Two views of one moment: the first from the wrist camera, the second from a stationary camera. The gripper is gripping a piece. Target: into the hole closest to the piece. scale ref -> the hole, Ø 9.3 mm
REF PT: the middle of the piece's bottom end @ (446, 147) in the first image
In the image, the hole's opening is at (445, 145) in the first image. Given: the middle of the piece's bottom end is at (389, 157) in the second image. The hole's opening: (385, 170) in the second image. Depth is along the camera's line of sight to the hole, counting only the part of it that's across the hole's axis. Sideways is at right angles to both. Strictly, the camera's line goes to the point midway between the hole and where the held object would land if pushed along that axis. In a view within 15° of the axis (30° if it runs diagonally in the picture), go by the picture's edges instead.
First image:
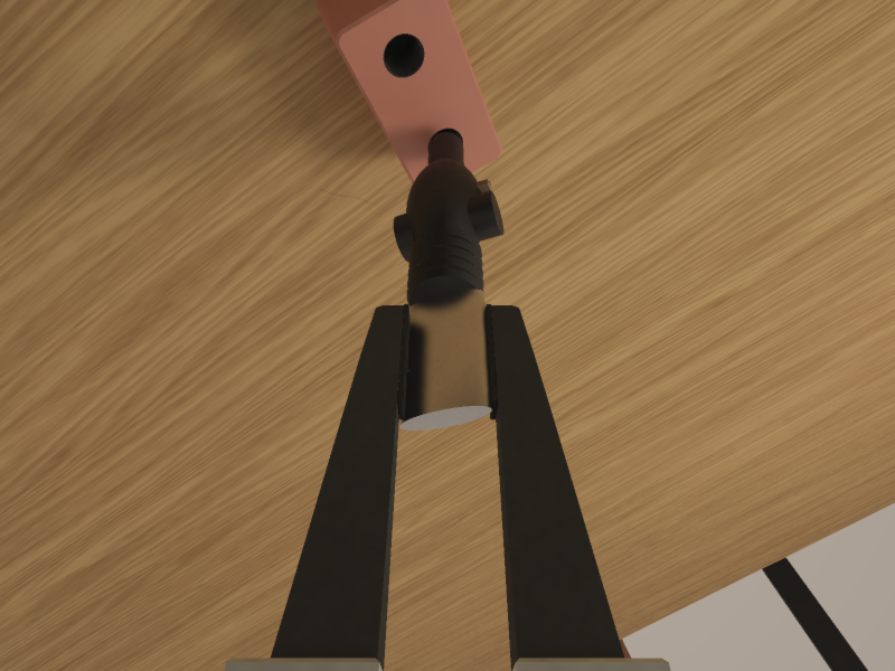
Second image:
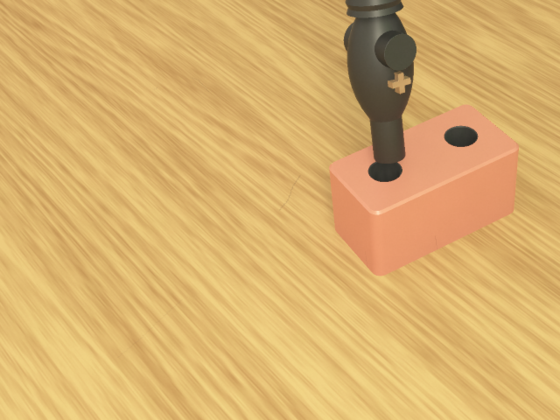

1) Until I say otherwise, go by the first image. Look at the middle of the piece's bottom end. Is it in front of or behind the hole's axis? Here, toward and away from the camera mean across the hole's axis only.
in front
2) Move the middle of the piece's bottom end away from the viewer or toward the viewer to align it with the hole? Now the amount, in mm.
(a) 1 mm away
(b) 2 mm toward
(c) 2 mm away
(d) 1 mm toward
c
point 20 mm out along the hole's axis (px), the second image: (382, 115)
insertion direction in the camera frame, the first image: [-0.32, -0.71, 0.63]
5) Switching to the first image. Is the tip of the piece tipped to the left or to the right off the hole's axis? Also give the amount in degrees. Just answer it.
16° right
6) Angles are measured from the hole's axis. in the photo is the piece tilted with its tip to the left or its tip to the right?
right
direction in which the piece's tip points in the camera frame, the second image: [0.14, 0.90, 0.42]
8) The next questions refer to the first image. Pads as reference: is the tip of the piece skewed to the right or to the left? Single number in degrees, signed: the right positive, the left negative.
0
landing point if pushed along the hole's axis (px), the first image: (441, 140)
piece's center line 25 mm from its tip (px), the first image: (445, 205)
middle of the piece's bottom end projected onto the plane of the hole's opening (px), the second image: (390, 167)
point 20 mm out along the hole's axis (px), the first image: (471, 186)
